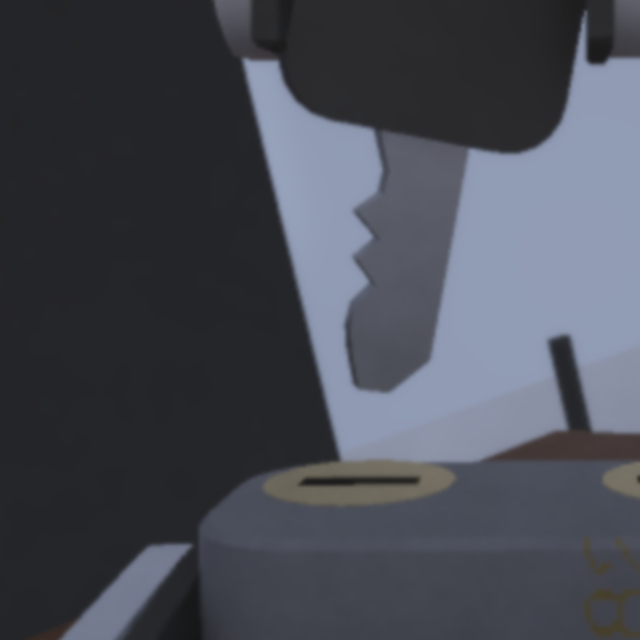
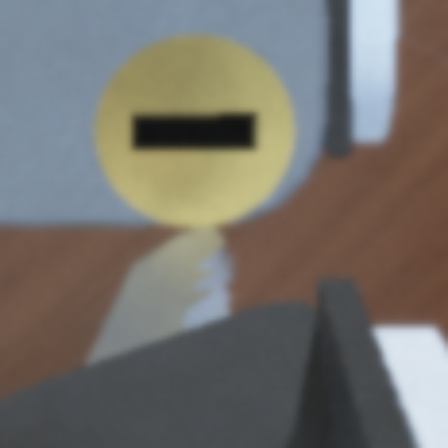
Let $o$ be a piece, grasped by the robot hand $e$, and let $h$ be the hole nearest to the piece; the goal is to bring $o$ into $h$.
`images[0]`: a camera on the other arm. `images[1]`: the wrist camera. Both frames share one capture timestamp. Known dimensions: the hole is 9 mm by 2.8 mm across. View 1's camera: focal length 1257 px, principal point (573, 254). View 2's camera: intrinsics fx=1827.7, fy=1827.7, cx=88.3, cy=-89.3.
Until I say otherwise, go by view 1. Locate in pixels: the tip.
(370, 388)
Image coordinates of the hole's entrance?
(360, 481)
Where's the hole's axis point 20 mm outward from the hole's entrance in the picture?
(355, 216)
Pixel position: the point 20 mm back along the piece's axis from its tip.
(415, 142)
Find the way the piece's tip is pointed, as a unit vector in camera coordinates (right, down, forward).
[-0.19, 0.98, 0.05]
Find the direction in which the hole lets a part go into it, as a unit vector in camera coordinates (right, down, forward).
[0.01, 1.00, 0.06]
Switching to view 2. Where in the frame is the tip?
(200, 243)
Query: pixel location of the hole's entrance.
(194, 131)
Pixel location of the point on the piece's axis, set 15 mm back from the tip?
(165, 332)
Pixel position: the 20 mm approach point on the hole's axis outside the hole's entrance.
(210, 229)
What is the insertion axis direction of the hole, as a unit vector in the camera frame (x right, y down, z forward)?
[0.01, -0.18, 0.98]
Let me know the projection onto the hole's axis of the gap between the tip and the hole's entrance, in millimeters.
6.0
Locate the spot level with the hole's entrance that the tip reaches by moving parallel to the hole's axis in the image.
(196, 213)
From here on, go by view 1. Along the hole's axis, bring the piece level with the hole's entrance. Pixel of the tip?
(372, 463)
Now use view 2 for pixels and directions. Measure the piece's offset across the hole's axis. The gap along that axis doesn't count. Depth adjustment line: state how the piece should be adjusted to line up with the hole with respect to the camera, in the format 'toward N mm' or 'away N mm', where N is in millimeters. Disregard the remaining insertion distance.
toward 6.1 mm
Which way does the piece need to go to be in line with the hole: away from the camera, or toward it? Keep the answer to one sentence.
It needs to go toward the camera.
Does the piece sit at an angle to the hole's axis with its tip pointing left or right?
right
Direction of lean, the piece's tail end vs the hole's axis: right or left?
left
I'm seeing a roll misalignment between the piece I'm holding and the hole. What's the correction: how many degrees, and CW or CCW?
24.3° CW
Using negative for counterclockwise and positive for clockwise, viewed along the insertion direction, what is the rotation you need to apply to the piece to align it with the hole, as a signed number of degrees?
+24.3°
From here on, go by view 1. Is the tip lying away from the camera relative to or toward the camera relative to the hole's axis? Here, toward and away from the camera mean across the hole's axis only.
away
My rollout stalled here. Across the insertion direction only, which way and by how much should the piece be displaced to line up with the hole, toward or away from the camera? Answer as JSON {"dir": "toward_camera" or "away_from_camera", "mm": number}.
{"dir": "toward_camera", "mm": 6.1}
